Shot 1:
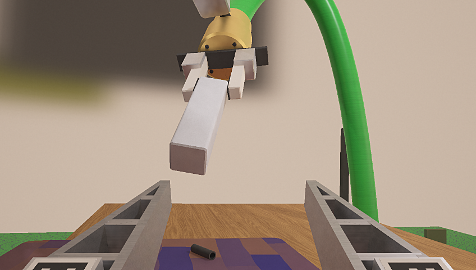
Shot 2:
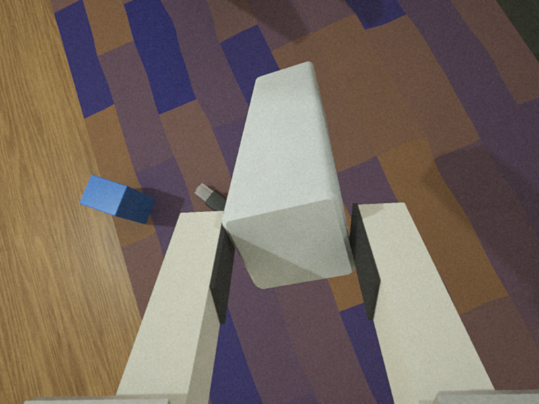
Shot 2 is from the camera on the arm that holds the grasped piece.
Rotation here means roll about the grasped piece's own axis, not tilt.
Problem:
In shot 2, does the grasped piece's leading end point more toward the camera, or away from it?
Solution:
away
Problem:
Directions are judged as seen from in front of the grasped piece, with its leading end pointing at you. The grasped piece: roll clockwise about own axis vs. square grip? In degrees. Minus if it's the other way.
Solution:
13.9
